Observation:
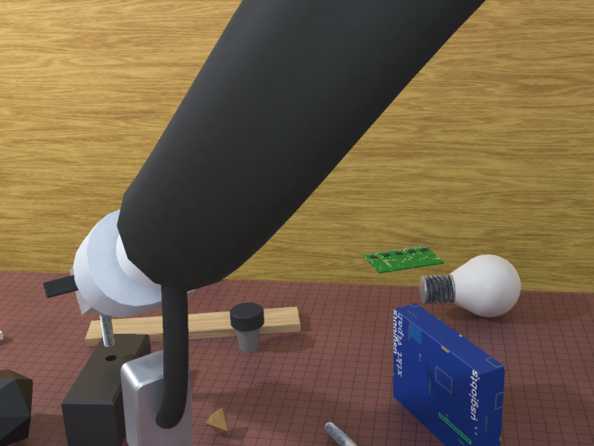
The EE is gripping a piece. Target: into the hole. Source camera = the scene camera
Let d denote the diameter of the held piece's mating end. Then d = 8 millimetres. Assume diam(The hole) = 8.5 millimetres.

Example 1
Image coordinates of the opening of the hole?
(111, 358)
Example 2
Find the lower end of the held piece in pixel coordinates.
(109, 344)
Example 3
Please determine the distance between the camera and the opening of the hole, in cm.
60.7 cm
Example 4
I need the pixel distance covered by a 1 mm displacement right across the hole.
1.4
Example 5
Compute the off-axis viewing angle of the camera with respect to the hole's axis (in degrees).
60.8°
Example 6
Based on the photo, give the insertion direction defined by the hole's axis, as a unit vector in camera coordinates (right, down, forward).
[0.04, 0.94, 0.35]
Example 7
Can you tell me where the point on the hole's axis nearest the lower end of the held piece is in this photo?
(109, 343)
